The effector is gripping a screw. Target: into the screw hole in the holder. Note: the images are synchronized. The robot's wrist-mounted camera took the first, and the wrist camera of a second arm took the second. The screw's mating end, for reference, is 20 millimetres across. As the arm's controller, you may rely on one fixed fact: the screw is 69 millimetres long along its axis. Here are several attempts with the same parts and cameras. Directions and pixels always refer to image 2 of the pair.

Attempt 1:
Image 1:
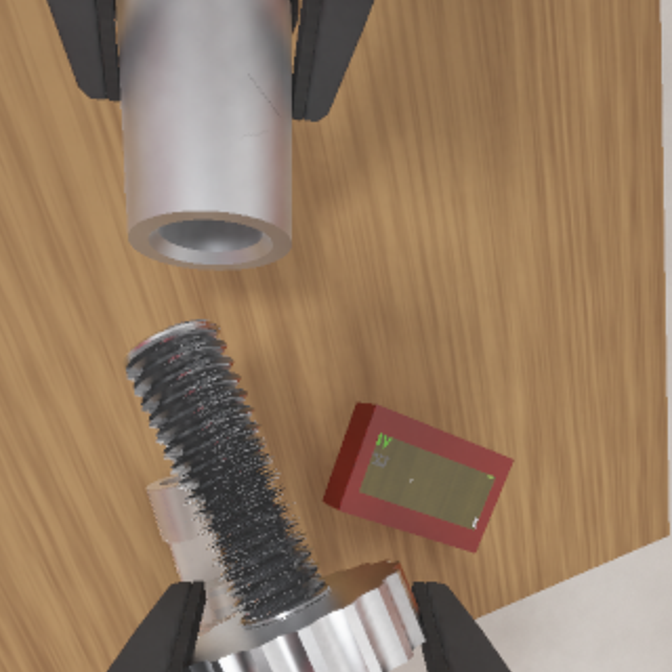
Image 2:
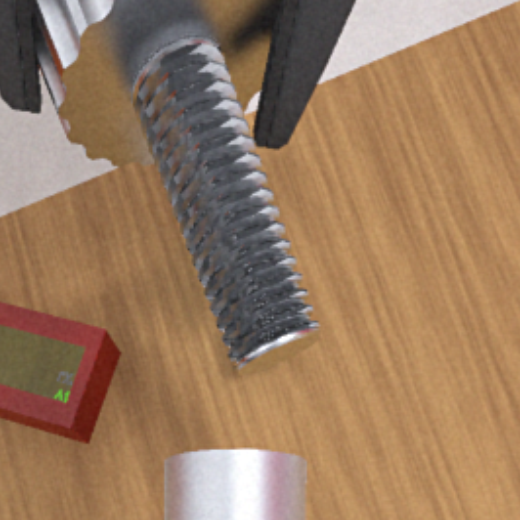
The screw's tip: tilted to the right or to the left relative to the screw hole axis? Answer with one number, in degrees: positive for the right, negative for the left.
22
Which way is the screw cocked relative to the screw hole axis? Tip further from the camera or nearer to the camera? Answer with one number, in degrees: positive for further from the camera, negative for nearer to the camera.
8

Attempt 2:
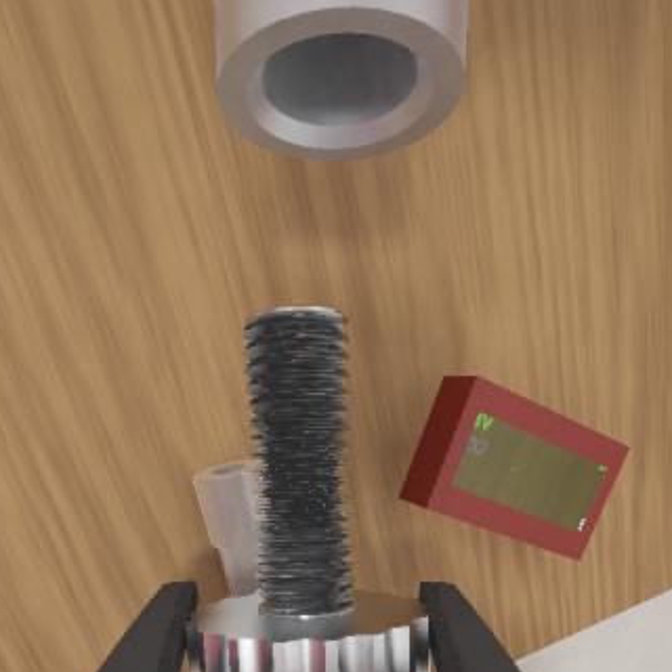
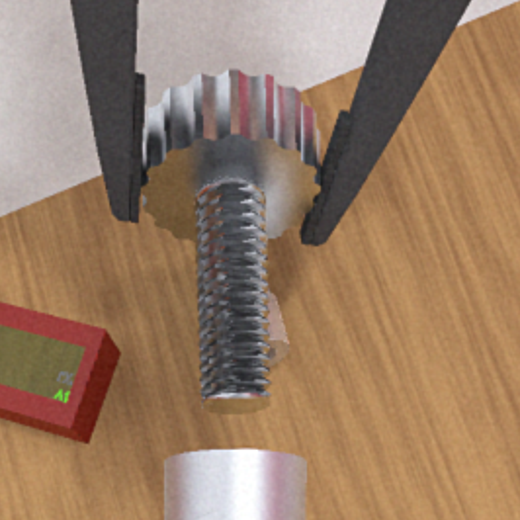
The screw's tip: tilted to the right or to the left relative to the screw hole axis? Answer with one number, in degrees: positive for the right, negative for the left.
2
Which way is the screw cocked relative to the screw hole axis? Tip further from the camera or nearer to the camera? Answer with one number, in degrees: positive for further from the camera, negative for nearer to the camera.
1

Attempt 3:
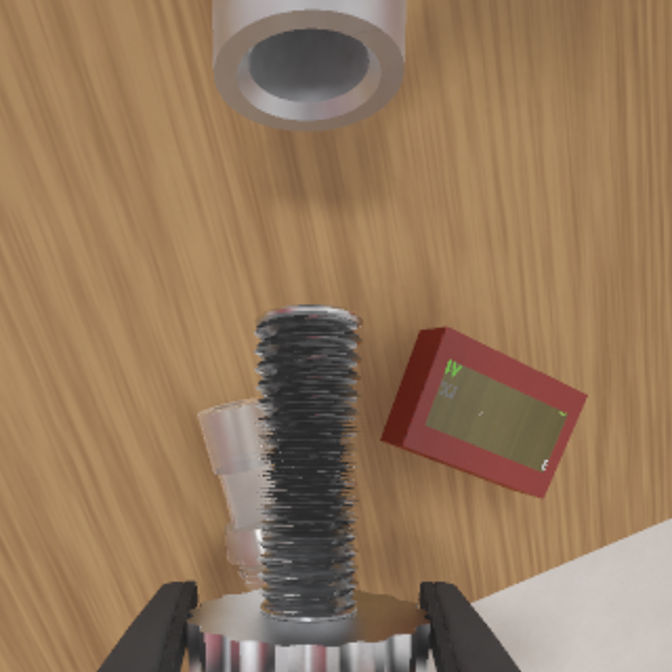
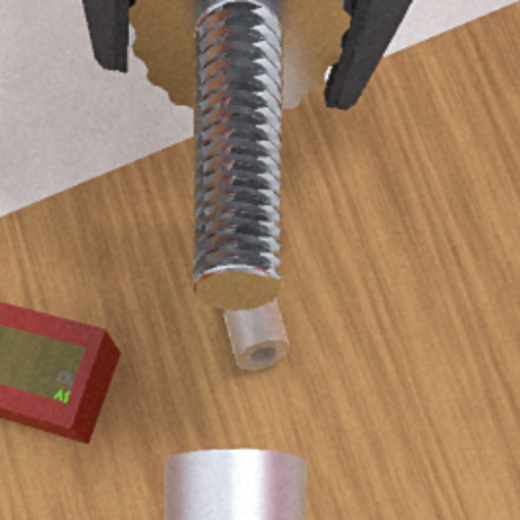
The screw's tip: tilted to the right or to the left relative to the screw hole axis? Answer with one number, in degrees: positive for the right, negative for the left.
0
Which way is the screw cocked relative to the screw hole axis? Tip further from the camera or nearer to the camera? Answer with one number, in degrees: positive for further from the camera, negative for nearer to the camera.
0

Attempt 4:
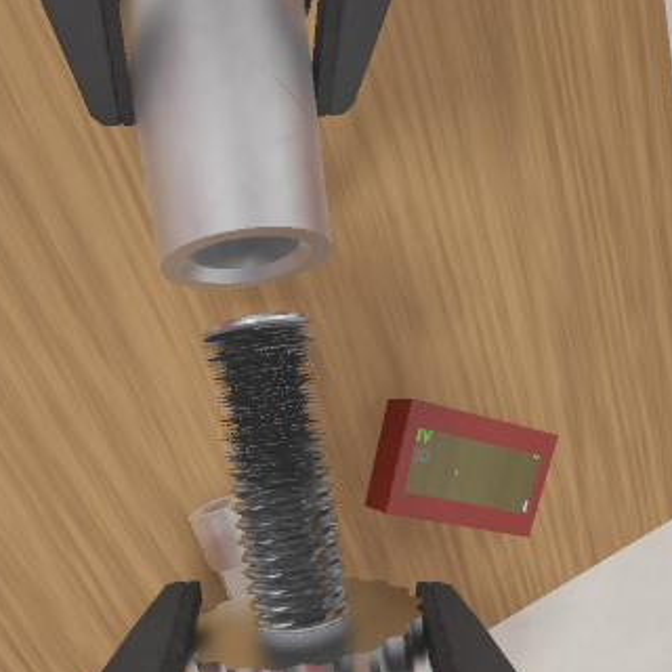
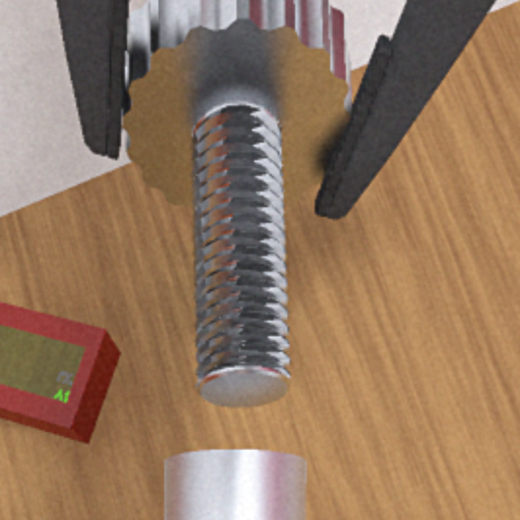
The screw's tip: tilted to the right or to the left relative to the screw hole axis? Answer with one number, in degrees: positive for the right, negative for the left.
2
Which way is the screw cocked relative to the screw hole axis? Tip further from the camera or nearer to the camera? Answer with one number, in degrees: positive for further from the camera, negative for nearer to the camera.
-6
